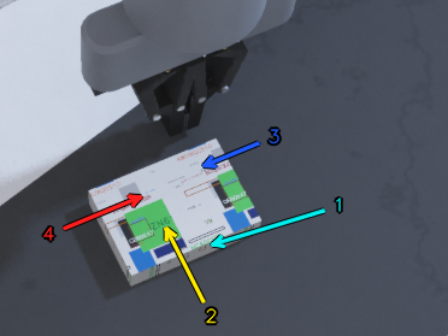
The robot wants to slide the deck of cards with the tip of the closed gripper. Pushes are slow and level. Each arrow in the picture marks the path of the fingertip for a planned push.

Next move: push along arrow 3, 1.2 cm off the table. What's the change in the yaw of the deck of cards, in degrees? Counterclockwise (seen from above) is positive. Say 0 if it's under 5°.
7
